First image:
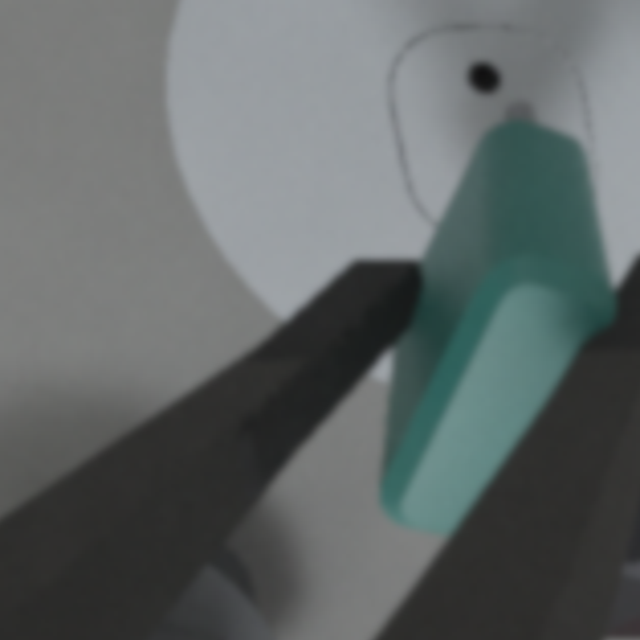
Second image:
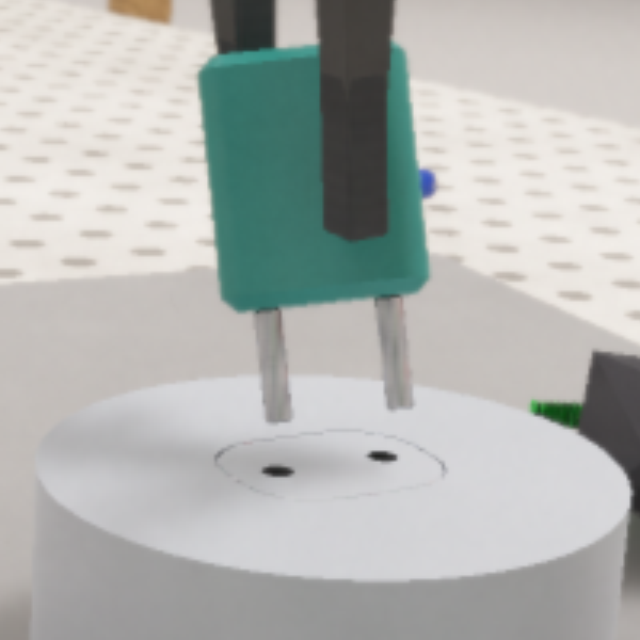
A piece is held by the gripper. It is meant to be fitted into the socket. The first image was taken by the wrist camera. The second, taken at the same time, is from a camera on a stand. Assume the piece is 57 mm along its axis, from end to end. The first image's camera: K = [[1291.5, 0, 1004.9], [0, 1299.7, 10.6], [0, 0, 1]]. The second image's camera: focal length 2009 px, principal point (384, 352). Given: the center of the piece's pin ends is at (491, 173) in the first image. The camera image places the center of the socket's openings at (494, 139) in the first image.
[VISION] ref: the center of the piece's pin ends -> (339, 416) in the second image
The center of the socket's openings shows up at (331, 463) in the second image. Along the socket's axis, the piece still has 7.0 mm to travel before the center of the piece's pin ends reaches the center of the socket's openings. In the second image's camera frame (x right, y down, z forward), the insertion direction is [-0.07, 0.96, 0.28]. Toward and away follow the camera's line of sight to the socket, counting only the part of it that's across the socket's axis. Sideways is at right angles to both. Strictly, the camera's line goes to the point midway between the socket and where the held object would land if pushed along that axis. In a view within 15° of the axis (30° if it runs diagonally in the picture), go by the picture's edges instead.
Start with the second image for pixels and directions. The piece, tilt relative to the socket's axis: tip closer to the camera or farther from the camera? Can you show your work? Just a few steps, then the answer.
If it were straight, the piece would be seen about 72° from end-on
It's seen about 90° from end-on
Its rear end leans 90 - 72 = 18° farther from the camera, so its tip points closer to the camera
Answer: closer

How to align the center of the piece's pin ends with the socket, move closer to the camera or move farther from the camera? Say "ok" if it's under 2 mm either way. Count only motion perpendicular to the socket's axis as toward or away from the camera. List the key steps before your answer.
The second image: tip at (339, 416), socket at (331, 463)
The first image: tip at (491, 173), socket at (494, 139)
Let g be the gap along the axis, d the offset away from the second image's camera, and s the offset to the right in the second image
s ≈ 0.9 mm
In the second image it looks 7.4 mm out along the axis: 0.94 g + 0.33 d = 7.4
In the first image it looks 2.6 mm across the axis (right is positive): 0.98 d + 0.2 s = 2.6
Solving: g = 7.0 mm, d = 2.5 mm
Answer: closer

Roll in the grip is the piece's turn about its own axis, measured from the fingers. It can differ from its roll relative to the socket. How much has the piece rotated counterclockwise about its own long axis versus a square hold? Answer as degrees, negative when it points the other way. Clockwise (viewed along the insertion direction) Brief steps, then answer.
Across its tip, its midline runs from (266, 424) to (413, 408)
Square in the fingers, that would run from (274, 423) to (402, 409)
So it's rolled about 32° clockwise
Answer: -32

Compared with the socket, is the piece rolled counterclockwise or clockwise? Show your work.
Across its tip, its midline runs from (266, 424) to (413, 408)
Matched to the socket, that would run from (275, 423) to (402, 409)
So it's rolled about 32° clockwise
Answer: clockwise
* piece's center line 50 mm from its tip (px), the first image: (497, 371)
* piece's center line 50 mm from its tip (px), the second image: (305, 98)
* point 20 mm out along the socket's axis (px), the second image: (339, 340)
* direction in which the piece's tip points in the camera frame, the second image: [0.11, 0.99, -0.02]
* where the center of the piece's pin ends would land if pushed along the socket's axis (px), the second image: (337, 458)
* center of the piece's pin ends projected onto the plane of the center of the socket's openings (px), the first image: (508, 151)
